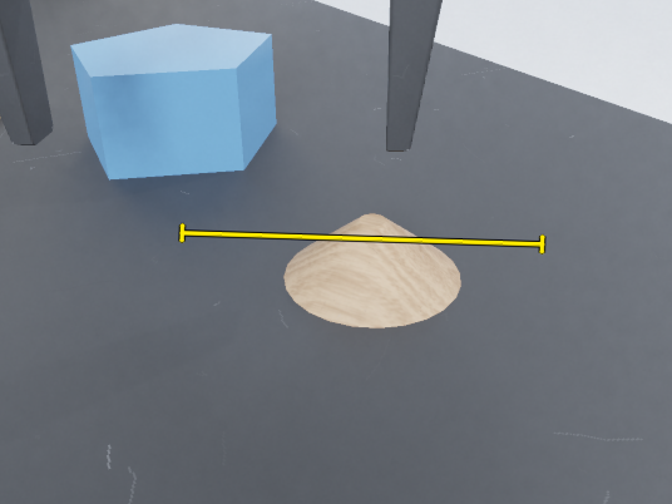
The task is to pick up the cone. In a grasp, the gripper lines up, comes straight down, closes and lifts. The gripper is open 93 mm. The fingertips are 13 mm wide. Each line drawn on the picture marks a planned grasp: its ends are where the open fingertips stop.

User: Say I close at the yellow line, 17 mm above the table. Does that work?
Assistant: No
